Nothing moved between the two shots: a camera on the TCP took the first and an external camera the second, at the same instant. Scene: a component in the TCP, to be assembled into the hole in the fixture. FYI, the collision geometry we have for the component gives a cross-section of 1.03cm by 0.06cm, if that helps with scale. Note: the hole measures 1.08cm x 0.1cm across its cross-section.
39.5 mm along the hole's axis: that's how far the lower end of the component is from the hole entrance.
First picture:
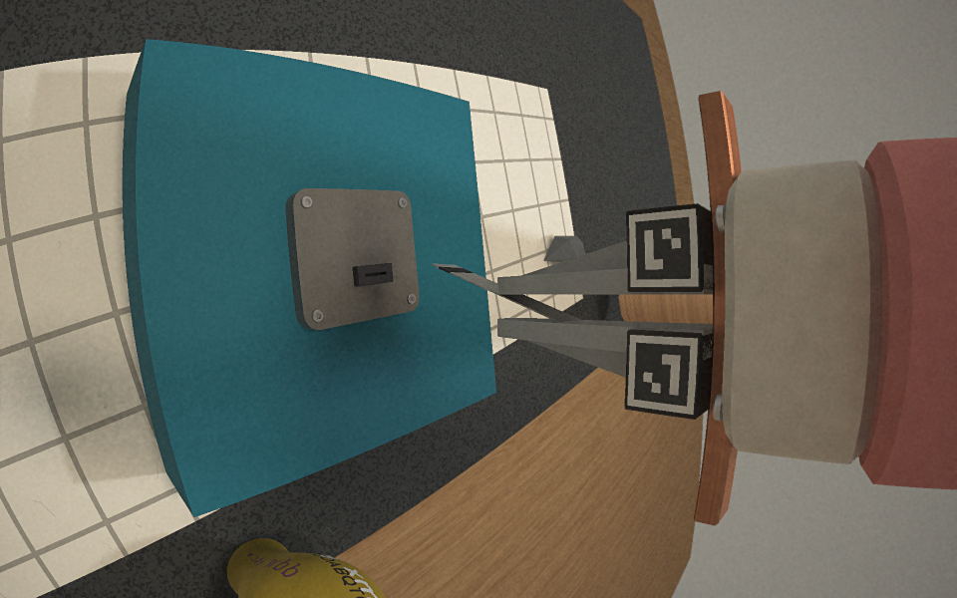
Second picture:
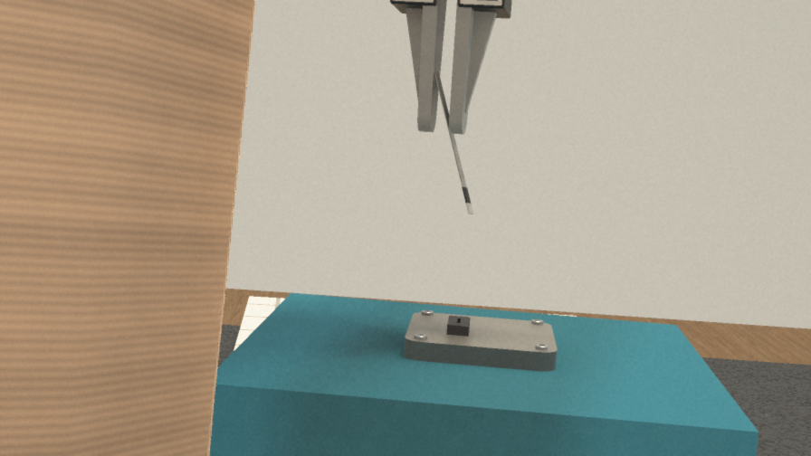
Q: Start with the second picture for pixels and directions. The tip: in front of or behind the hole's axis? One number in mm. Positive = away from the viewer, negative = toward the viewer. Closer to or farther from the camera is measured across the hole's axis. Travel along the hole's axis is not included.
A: 1.3
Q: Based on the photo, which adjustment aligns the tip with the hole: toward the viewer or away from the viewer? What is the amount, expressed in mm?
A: 1.3 mm toward
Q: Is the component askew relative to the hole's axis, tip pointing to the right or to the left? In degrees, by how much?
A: 18.1° right
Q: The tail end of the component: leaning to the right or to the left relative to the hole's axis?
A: Left
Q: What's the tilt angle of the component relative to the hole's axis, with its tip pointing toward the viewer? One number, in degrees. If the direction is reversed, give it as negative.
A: 8.8
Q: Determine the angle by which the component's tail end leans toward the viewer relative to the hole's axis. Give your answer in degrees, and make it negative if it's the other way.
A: -8.8
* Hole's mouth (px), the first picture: [376, 274]
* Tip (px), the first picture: [443, 265]
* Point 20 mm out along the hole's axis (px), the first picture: [408, 271]
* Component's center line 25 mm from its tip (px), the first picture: [493, 287]
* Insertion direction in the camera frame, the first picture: [-0.76, 0.02, 0.65]
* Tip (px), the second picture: [471, 213]
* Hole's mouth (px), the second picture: [459, 320]
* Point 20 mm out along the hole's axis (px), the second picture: [463, 266]
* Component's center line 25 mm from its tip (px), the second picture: [454, 147]
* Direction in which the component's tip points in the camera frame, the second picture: [0.23, 0.97, -0.05]
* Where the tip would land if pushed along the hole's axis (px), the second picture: [462, 319]
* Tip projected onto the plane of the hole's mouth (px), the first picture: [373, 271]
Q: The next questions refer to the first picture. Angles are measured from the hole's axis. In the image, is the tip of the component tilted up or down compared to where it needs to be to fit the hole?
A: up
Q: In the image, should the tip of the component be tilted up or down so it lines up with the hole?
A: down
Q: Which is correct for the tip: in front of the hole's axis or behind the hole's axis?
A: In front
